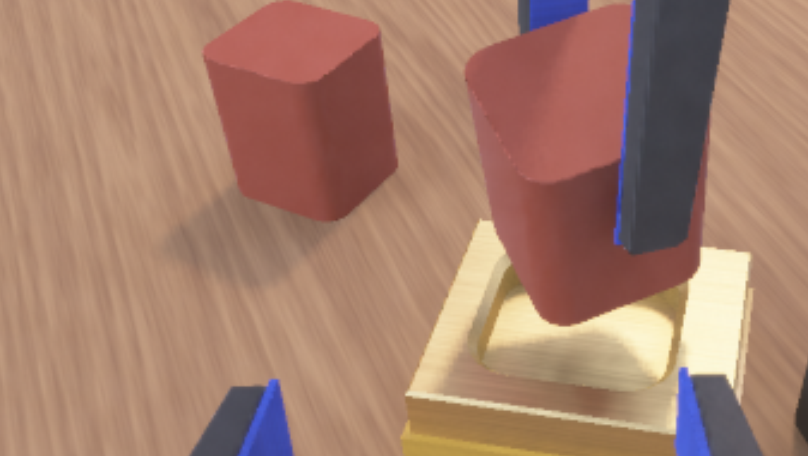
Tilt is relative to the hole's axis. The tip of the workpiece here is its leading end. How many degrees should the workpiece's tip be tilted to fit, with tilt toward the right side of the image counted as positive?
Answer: -3.8°
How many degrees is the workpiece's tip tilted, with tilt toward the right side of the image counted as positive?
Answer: 3.8°
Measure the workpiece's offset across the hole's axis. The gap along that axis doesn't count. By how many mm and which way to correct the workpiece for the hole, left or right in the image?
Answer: 3 mm left
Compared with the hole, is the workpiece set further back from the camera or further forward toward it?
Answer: Further back
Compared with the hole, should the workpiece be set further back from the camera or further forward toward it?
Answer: Further forward
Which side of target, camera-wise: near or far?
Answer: Far.
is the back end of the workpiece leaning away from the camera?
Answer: no
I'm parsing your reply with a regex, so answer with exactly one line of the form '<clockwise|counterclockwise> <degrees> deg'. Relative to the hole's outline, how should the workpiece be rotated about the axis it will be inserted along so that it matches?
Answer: clockwise 33.6 deg
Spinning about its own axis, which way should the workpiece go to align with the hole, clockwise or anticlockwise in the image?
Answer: It should go clockwise.
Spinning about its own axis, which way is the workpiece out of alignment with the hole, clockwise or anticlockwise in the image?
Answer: It's out anticlockwise.
